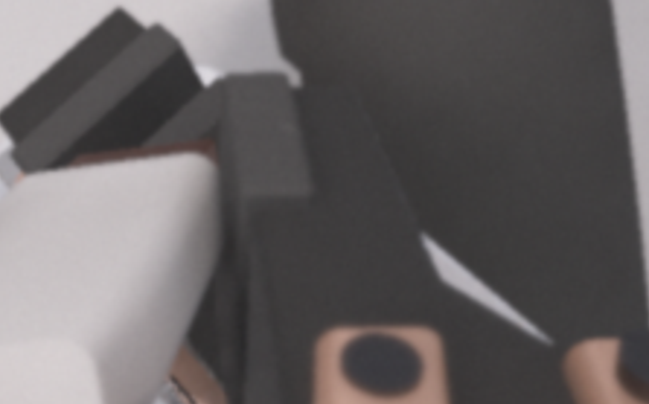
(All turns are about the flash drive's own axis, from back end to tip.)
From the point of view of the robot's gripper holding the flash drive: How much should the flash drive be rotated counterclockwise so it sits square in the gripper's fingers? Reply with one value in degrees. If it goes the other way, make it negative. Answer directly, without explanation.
-10.0

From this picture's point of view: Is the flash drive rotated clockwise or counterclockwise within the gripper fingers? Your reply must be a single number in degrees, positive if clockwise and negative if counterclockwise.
-10.0

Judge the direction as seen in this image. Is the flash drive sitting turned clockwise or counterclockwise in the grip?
Counterclockwise
